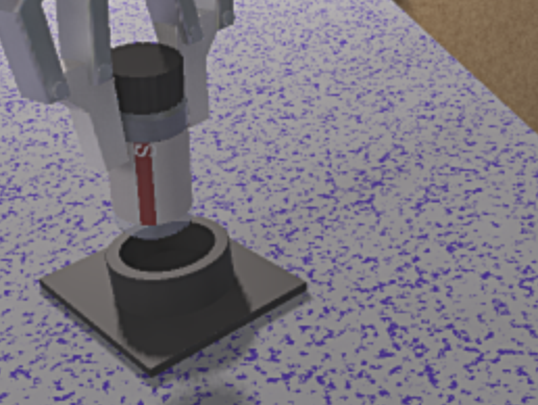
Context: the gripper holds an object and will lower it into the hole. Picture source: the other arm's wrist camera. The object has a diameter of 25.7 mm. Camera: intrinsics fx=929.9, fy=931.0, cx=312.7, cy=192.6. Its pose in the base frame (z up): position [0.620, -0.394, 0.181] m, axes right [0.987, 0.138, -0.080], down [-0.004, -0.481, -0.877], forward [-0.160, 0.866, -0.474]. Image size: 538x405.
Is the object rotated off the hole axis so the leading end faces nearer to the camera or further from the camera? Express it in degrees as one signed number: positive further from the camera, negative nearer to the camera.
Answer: +6
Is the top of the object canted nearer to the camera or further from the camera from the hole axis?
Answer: nearer
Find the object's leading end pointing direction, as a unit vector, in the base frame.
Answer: [-0.12, 0.07, -0.99]
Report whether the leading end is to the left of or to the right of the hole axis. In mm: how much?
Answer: left, 3 mm
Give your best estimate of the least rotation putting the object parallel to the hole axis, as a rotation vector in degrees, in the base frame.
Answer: [-4, -7, 0]
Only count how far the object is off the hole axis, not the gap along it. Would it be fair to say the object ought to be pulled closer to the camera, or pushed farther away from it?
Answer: pushed
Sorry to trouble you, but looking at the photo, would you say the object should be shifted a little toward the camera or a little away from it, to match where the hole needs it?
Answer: away
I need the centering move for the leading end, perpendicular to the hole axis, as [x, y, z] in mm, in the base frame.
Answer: [-0.2, 8.3, 0.0]
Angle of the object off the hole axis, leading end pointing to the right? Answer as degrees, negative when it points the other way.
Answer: -5
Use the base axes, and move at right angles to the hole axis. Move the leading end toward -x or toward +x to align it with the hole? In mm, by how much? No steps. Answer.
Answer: 0 mm
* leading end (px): (153, 219)
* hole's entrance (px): (167, 245)
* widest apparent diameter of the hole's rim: 98 px
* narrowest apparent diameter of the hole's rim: 49 px
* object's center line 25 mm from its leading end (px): (148, 153)
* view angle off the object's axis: 55°
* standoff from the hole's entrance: 15 mm
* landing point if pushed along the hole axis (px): (161, 258)
